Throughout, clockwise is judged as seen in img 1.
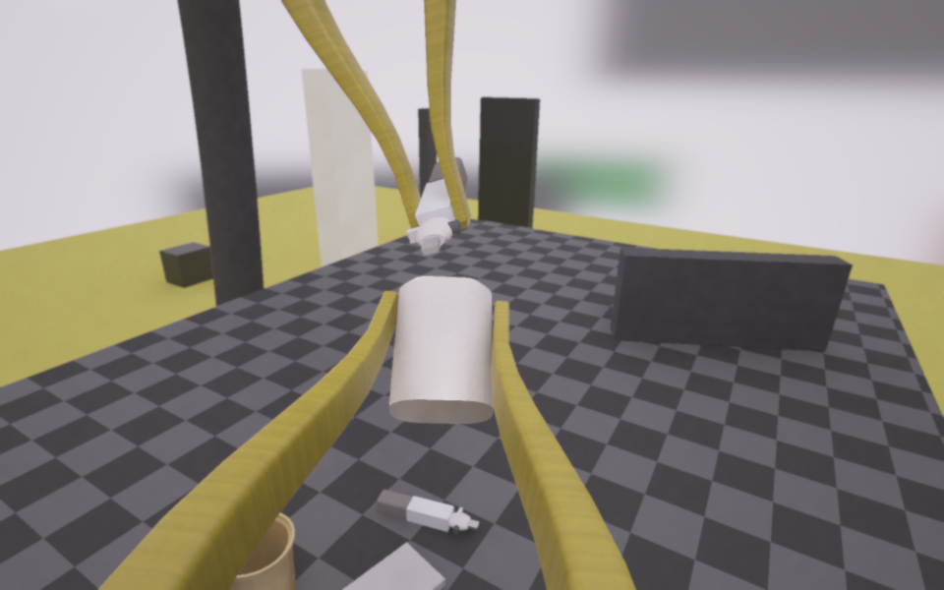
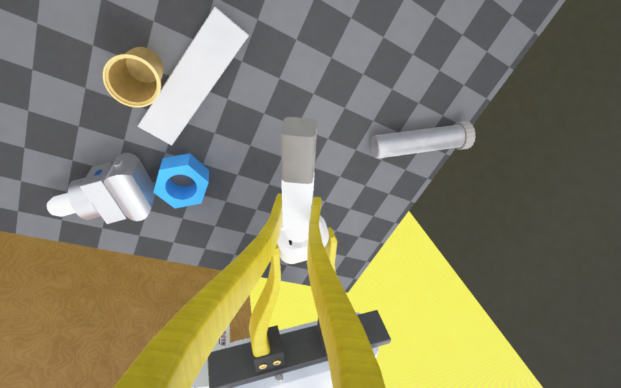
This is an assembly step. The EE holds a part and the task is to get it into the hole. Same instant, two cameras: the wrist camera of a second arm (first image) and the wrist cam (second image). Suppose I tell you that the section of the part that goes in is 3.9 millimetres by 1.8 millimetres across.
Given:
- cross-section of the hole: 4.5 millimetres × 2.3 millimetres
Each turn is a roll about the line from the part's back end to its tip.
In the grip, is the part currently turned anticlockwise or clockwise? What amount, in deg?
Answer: 0°
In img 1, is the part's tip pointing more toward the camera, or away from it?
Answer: Toward
